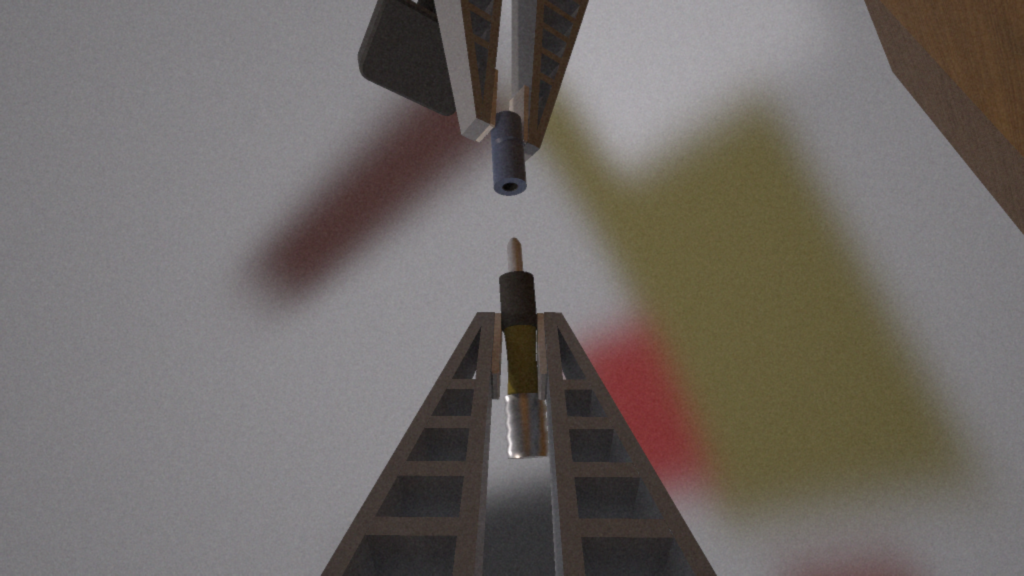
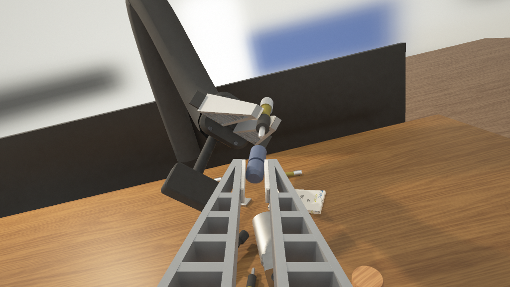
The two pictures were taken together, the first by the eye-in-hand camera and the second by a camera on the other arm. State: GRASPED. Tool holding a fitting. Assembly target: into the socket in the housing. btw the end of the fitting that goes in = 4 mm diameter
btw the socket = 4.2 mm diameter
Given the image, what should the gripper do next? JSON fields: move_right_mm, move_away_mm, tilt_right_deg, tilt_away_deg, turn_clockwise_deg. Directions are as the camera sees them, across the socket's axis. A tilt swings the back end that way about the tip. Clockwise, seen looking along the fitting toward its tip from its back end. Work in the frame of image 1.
{"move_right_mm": 0.0, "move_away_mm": 0.1, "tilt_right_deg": 0, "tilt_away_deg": 0, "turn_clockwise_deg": 0}
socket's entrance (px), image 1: (510, 187)
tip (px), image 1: (513, 239)
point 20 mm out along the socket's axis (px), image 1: (514, 251)
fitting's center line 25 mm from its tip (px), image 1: (519, 328)
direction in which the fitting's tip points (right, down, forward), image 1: [-0.06, -0.93, 0.36]
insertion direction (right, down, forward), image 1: [-0.06, -0.93, 0.36]
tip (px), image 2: (261, 137)
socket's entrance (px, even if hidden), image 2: (258, 151)
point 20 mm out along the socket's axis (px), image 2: (261, 134)
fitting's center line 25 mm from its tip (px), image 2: (264, 119)
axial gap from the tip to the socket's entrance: 16.3 mm
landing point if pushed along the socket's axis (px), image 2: (258, 151)
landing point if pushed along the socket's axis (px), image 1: (510, 186)
